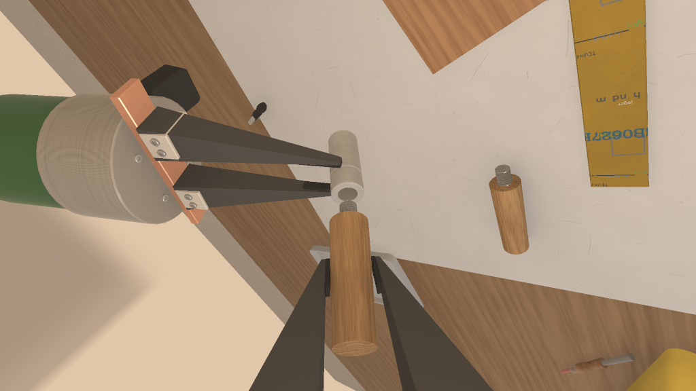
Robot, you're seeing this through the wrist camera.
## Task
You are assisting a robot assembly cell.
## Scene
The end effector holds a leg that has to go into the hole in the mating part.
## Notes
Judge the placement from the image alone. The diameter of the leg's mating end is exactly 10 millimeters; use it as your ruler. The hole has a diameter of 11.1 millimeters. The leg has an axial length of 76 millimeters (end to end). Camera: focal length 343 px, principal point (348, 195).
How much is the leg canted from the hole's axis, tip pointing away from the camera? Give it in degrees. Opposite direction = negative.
-1

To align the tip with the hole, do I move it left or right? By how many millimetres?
0.4 mm right

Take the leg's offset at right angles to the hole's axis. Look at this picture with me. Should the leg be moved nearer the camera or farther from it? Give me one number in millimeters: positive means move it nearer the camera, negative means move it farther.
+4.1 mm

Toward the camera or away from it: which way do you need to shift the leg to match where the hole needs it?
Toward

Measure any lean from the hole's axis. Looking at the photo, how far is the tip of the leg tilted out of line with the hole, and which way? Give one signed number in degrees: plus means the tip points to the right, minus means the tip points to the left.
2°

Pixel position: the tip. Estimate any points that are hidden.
(348, 205)

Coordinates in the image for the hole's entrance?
(347, 194)

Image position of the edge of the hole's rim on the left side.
(337, 195)

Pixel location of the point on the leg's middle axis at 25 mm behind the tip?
(349, 243)

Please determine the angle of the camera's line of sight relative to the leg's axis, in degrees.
50

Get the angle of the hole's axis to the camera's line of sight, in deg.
47

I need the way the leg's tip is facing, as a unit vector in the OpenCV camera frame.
[-0.04, -0.75, 0.66]

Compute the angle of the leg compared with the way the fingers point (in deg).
31

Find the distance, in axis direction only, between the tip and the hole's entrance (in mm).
4.7

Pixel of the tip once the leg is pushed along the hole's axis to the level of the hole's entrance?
(347, 199)

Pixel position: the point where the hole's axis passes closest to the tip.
(348, 200)

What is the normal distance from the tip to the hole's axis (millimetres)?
4.1
